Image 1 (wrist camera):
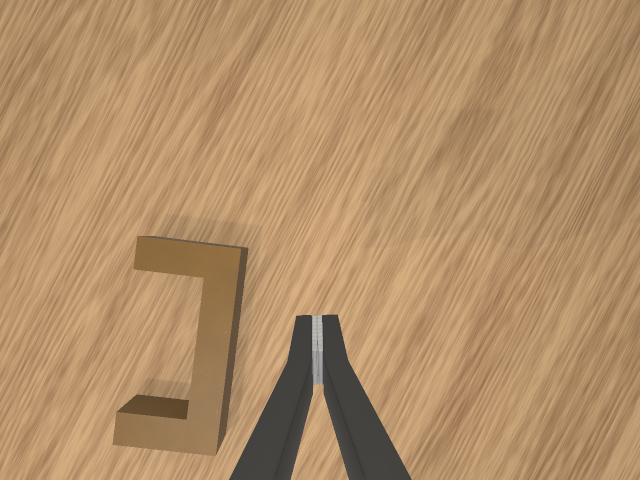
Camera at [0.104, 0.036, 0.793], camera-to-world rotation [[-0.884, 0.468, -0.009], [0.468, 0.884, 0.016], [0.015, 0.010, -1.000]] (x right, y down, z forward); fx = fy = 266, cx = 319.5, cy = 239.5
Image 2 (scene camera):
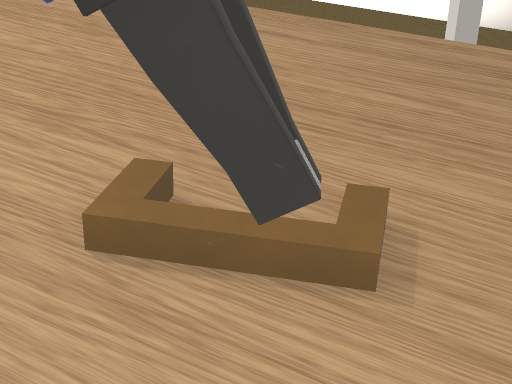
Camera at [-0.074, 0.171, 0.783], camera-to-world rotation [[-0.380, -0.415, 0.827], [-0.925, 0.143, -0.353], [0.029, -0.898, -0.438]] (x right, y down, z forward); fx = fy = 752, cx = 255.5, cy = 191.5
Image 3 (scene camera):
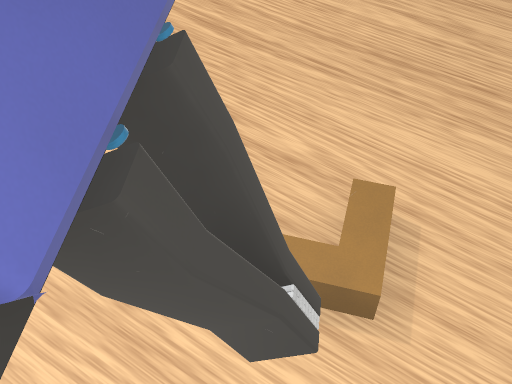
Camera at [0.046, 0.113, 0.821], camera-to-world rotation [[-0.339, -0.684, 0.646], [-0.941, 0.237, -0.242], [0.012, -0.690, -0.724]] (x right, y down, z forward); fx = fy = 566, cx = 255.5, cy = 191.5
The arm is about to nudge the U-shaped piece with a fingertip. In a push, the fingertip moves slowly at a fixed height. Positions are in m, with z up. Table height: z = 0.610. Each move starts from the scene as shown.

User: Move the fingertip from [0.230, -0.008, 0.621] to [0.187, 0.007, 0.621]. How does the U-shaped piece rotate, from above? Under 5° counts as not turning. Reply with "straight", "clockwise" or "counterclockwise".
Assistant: clockwise

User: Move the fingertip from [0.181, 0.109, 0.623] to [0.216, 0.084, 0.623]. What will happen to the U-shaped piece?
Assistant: It slides, and turns clockwise by about 20° (seen from above).

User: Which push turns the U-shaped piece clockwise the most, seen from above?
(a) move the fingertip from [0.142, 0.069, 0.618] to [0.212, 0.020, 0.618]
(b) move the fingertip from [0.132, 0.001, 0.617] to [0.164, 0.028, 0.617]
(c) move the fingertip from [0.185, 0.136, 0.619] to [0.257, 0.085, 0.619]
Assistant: (c)

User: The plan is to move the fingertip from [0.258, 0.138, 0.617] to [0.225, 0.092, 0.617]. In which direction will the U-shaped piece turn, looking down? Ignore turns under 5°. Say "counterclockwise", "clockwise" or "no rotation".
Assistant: no rotation

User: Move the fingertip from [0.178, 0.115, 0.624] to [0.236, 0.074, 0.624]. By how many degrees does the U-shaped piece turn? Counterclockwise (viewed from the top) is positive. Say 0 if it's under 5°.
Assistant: -34
